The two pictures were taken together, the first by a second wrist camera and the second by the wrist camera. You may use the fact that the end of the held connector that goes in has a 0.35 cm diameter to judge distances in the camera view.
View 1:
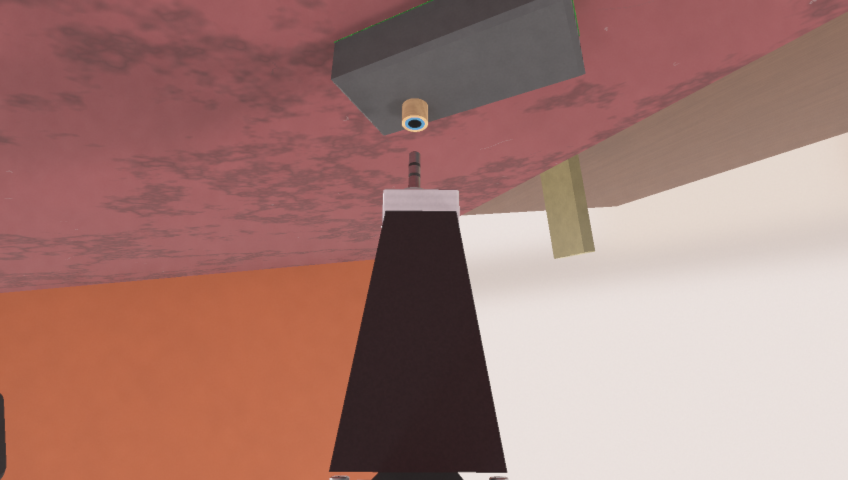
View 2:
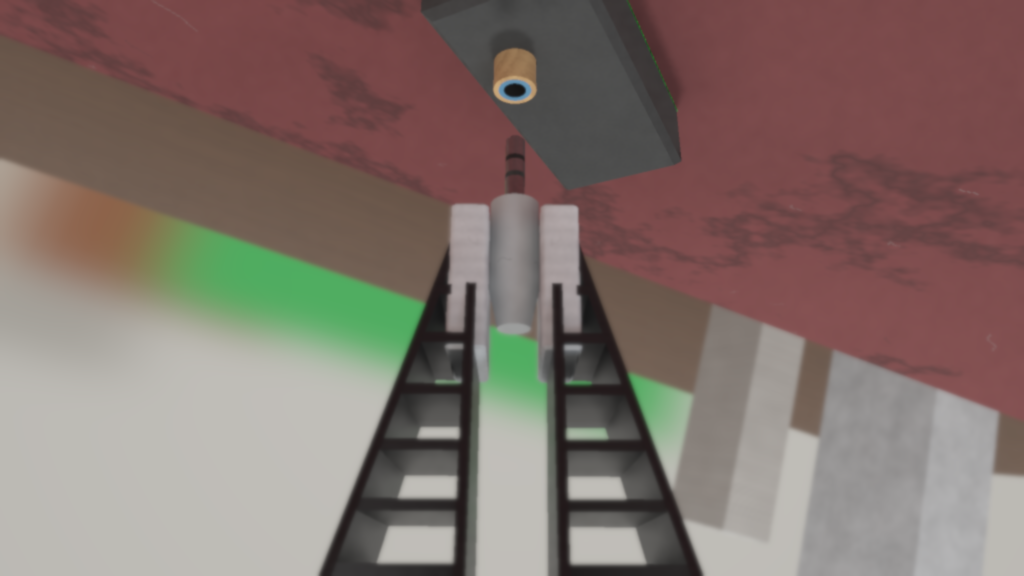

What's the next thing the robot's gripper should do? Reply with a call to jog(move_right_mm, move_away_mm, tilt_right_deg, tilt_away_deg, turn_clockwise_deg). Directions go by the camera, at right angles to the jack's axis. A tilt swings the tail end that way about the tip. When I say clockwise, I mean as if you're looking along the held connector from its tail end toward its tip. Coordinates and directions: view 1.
jog(-0.1, 0.2, 0, 0, 0)
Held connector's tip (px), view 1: (414,153)
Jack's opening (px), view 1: (414,123)
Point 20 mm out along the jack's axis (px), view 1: (413,179)
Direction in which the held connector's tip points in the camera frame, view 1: [0.00, -0.92, 0.39]
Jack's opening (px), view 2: (514,90)
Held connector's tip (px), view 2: (515,139)
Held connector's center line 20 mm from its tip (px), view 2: (514,236)
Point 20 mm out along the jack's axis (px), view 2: (514,181)
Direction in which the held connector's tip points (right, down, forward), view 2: [0.00, -0.92, 0.39]
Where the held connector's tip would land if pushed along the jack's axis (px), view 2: (515,90)
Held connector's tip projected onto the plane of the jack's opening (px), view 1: (415,123)
